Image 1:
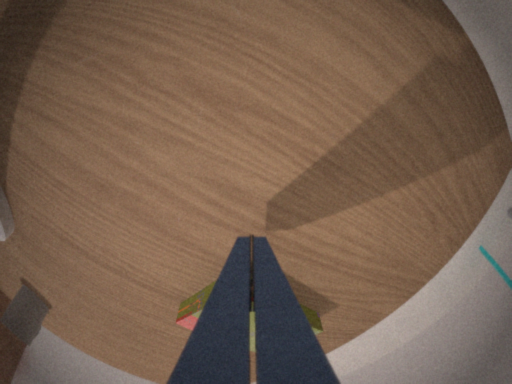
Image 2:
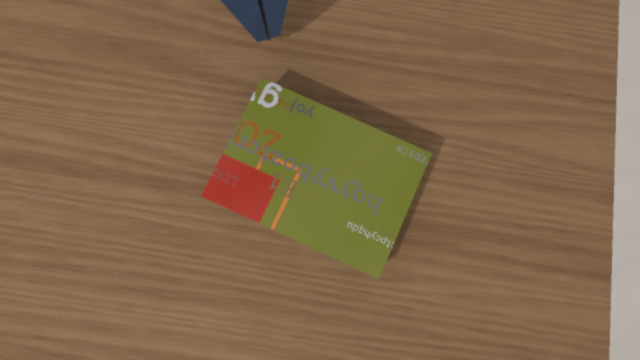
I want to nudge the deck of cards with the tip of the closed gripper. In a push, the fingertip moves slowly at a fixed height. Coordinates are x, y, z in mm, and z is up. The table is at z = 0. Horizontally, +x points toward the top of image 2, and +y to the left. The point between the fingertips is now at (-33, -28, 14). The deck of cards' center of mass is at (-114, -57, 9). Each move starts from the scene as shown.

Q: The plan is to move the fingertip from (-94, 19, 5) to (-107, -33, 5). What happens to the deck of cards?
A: It slides along with almost no turn.

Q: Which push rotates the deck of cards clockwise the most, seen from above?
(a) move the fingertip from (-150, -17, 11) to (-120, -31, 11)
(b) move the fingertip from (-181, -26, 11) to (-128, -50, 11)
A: (a)

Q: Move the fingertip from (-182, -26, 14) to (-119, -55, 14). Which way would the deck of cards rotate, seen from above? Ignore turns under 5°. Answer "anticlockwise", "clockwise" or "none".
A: none

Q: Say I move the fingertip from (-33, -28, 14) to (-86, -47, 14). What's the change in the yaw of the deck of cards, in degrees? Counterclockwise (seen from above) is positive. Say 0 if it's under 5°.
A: 17

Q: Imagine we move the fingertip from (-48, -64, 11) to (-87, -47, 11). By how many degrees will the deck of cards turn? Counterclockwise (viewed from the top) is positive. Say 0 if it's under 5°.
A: 17

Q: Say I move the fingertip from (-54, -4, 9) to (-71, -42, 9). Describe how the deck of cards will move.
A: It slides, and turns clockwise by about 15° (seen from above).

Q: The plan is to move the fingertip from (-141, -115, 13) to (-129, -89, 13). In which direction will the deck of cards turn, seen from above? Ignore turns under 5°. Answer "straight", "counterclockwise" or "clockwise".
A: straight

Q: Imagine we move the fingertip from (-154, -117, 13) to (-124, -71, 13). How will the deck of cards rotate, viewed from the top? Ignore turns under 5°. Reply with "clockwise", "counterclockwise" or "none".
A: none

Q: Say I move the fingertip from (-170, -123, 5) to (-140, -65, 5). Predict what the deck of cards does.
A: It slides, and turns clockwise by about 20° (seen from above).

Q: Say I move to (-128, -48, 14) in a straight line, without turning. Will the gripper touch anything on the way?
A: Yes
